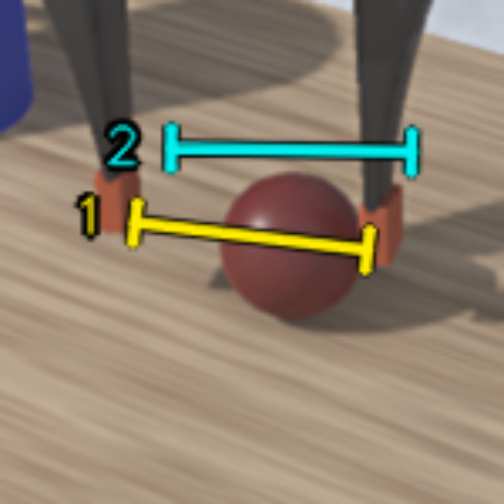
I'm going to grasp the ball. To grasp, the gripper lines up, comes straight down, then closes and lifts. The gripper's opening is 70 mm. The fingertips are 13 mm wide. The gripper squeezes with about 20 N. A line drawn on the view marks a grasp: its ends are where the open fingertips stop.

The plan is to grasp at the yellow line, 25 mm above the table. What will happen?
It's held firmly, and lifts cleanly.
